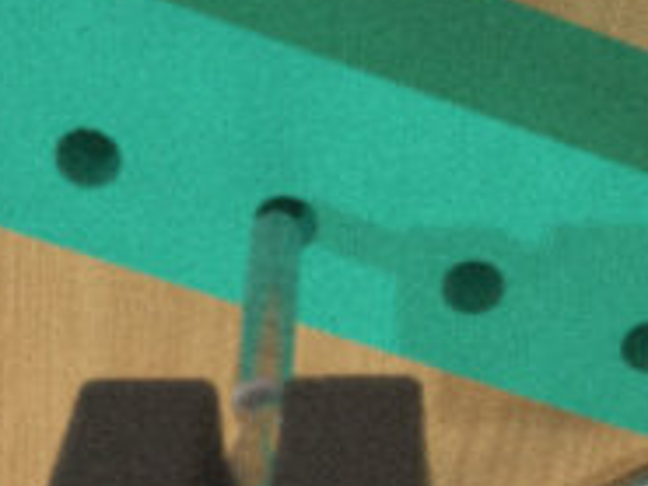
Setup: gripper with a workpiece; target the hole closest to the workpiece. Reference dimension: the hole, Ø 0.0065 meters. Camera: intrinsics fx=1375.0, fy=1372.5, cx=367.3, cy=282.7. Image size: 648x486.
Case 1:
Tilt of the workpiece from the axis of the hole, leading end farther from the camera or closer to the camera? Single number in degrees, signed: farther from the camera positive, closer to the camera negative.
0
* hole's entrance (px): [285, 224]
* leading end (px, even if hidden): [276, 231]
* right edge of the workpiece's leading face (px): [296, 234]
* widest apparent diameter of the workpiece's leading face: 41 px
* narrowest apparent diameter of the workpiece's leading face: 35 px
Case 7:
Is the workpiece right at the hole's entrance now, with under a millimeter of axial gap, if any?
no
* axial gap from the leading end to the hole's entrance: 5 mm
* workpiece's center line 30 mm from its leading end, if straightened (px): [245, 430]
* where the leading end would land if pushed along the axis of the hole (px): [280, 207]
